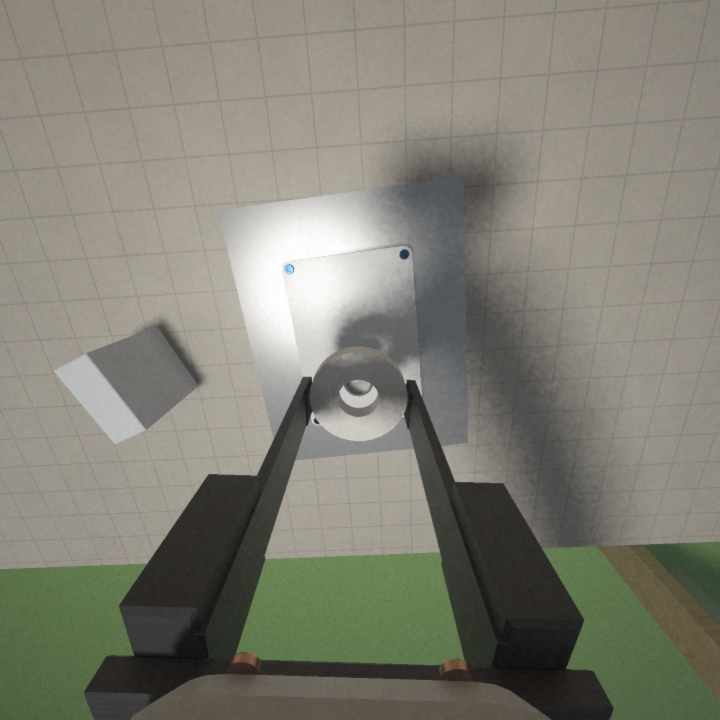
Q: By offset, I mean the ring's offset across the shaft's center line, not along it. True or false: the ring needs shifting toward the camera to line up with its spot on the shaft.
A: False
